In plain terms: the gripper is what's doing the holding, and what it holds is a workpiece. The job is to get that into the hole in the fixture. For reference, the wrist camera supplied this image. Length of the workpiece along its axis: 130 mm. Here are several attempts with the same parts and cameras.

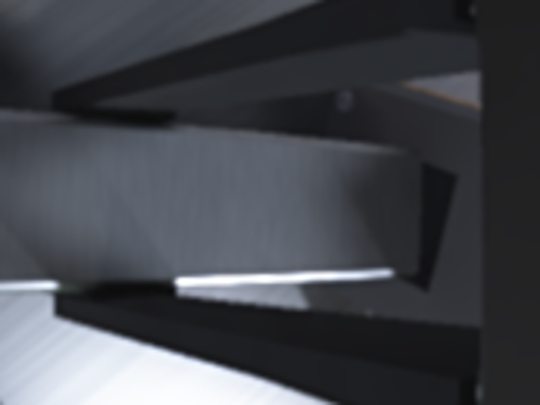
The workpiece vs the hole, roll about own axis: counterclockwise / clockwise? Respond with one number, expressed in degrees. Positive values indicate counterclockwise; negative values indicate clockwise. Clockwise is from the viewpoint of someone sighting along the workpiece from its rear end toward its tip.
17
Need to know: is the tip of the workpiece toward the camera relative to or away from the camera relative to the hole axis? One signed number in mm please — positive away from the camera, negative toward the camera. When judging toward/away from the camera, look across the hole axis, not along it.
2.9
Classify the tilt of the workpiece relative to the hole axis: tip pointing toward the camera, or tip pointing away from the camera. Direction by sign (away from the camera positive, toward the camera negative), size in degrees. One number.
2
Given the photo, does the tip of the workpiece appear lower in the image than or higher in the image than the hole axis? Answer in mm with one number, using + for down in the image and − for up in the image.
-1.3
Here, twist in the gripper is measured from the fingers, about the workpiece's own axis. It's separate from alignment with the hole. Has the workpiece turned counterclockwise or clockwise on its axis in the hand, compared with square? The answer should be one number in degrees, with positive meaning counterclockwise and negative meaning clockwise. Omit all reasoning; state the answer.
-2

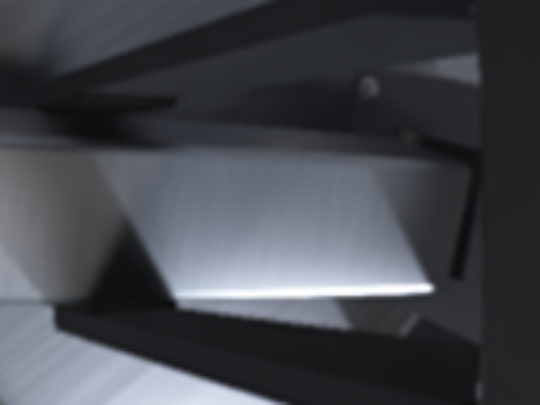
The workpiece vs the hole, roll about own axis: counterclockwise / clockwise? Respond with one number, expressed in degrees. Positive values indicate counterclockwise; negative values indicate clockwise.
-2
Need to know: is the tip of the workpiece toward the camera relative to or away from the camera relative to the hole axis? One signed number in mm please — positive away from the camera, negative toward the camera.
0.6
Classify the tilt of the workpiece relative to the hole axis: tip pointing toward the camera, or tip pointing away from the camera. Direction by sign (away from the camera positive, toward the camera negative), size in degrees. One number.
-5
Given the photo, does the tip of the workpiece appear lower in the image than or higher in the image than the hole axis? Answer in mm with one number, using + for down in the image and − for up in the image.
2.4
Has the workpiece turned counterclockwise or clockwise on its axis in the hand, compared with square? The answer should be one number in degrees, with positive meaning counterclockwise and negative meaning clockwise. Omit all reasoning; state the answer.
-16

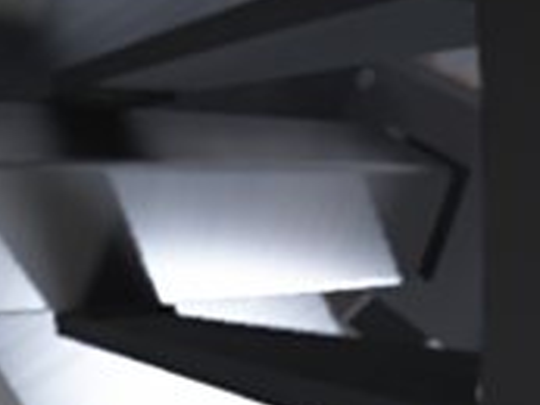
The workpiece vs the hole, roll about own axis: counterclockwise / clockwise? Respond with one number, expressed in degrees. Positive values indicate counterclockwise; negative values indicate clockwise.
0
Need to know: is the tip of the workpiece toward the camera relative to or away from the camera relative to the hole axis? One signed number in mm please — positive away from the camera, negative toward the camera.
0.0
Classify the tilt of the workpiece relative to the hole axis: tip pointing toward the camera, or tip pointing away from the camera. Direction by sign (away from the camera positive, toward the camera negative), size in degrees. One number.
0
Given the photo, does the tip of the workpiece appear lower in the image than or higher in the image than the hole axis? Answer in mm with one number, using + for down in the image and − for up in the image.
0.0
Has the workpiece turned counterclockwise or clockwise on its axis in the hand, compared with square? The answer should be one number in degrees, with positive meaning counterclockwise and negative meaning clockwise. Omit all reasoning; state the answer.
-25

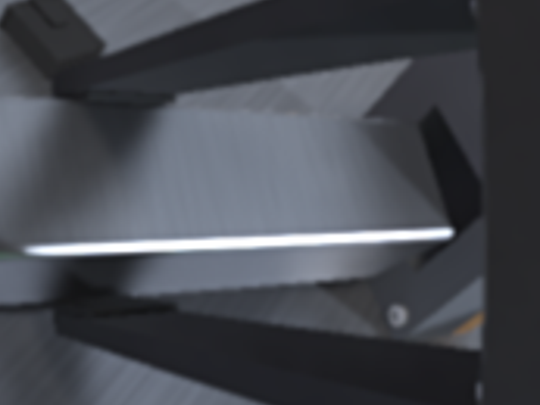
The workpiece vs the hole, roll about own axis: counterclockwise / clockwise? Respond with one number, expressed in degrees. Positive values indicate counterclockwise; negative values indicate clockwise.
-13
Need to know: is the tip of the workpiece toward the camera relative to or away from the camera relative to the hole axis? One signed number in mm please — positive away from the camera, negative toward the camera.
2.9
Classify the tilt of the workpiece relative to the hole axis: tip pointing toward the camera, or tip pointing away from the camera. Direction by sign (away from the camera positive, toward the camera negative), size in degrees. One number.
0
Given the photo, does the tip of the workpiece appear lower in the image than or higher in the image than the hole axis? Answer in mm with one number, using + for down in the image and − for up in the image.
2.6
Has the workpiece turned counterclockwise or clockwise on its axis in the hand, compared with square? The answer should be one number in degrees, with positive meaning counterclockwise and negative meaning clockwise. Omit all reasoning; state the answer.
22

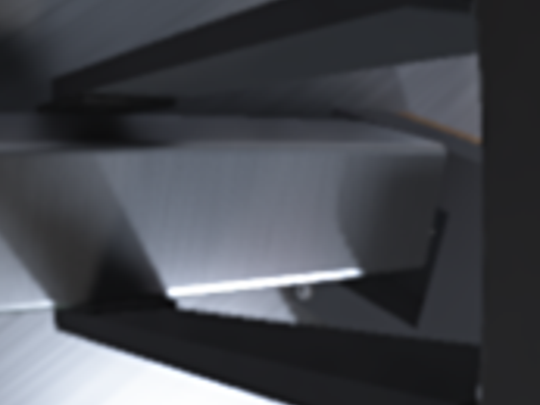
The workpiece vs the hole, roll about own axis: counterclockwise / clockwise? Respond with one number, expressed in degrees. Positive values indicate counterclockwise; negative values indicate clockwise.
3
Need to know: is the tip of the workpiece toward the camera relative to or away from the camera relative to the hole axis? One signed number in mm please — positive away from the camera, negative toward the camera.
-5.0
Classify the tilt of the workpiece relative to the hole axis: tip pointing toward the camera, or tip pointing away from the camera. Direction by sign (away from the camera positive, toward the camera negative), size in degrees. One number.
0
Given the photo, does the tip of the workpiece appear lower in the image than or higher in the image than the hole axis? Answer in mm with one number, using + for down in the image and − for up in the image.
-14.2
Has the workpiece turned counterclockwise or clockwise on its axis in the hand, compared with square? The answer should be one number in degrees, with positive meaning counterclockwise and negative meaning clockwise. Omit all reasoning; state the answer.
-16
